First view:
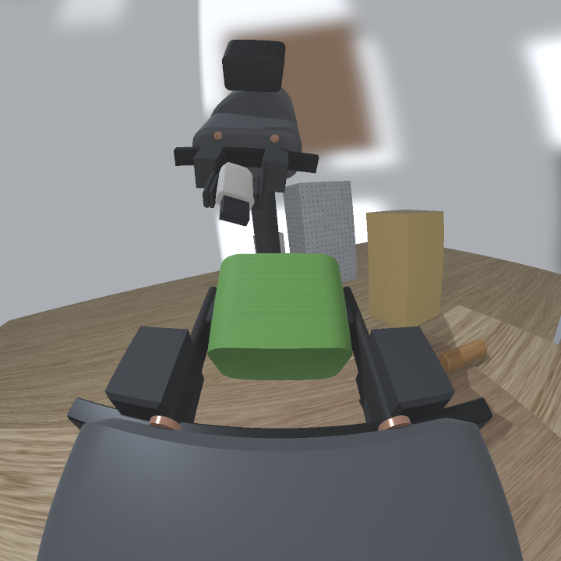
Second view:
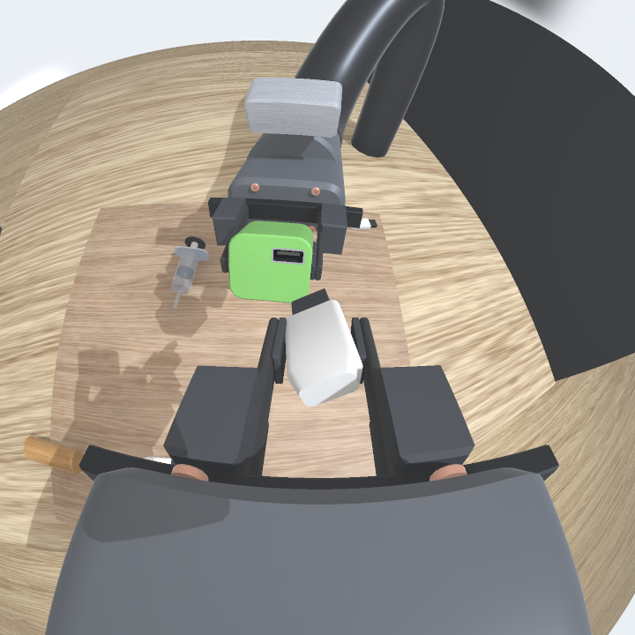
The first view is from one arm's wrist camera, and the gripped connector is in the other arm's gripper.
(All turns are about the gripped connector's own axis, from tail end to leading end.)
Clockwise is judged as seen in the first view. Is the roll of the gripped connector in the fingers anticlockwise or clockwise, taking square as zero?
clockwise
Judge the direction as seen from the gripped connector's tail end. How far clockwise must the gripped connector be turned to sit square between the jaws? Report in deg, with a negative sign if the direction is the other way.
+21
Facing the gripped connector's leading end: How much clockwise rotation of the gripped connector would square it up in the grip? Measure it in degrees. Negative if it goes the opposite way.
-21
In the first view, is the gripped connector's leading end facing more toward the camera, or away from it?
toward
